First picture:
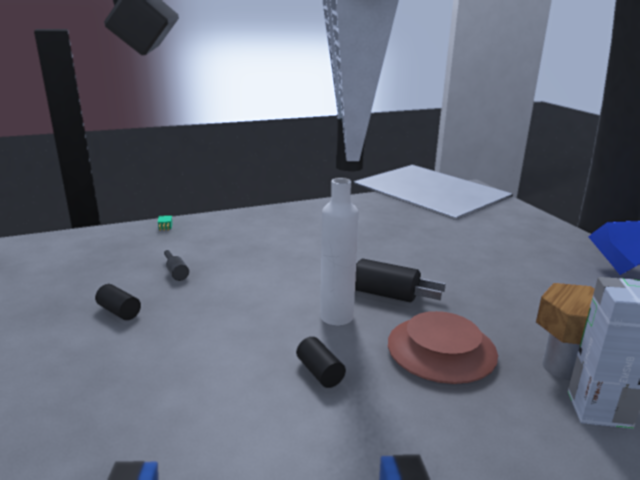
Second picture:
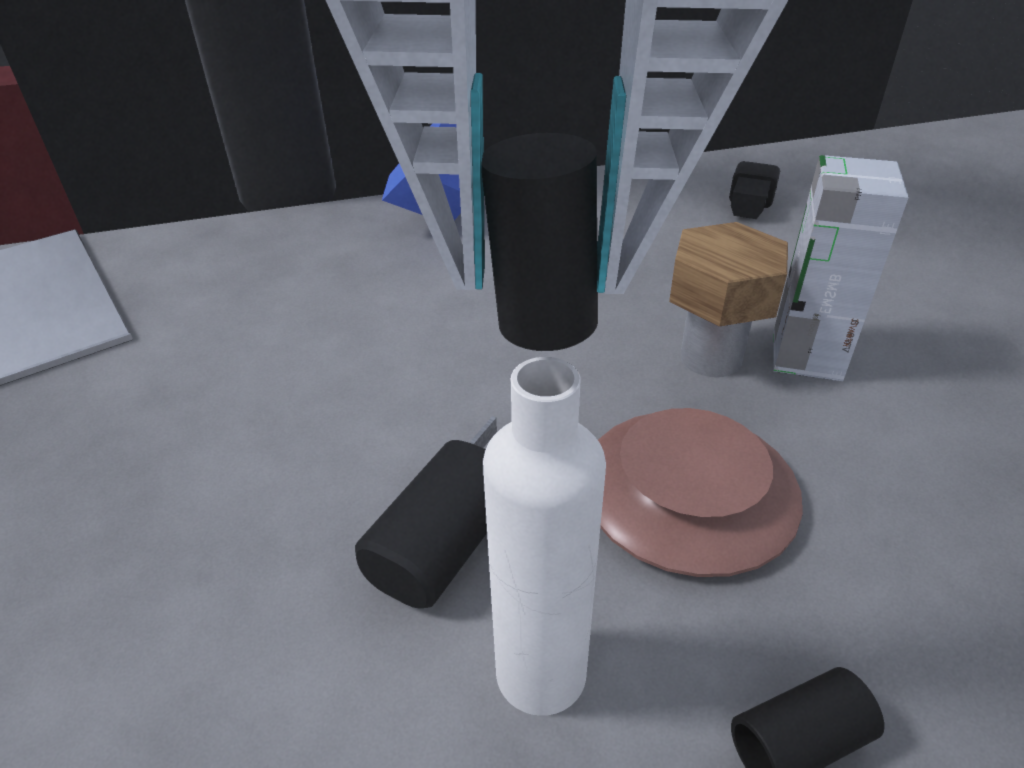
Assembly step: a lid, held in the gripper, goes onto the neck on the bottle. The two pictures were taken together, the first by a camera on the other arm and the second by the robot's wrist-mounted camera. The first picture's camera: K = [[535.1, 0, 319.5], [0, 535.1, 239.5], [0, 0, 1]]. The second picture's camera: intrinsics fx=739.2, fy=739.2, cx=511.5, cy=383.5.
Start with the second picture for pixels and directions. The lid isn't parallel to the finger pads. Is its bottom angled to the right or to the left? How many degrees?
5° right
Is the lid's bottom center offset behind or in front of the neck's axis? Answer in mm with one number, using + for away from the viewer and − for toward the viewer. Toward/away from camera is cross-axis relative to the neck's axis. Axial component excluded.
4
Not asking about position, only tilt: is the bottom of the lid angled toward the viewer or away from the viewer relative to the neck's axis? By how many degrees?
1° toward
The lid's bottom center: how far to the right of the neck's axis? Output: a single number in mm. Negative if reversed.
0
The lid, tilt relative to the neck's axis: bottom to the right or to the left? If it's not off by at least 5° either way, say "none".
none
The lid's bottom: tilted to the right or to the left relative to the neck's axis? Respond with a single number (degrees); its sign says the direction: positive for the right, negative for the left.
4
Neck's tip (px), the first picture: [341, 180]
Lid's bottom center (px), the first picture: [349, 168]
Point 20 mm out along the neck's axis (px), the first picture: [342, 148]
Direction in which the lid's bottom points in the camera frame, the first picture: [-0.03, 0.93, 0.35]
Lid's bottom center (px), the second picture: [548, 322]
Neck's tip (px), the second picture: [545, 377]
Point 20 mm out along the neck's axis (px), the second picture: [547, 273]
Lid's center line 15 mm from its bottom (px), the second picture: [543, 239]
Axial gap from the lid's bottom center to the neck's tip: 8 mm
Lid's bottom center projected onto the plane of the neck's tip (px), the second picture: [547, 360]
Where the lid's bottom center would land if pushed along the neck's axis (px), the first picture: [348, 181]
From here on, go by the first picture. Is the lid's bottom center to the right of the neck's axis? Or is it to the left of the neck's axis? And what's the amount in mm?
4 mm right
